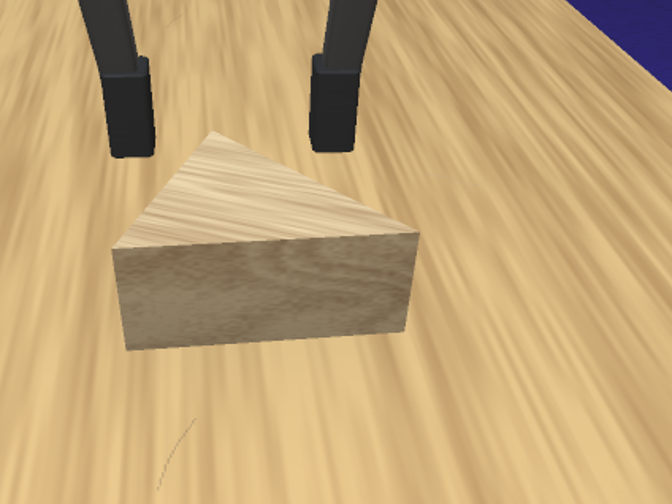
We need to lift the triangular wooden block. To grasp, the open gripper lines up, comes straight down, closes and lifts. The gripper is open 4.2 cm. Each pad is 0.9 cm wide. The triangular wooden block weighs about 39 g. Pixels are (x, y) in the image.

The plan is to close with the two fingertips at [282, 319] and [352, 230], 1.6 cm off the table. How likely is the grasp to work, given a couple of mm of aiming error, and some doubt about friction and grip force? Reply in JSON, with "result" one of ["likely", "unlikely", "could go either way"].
{"result": "likely"}
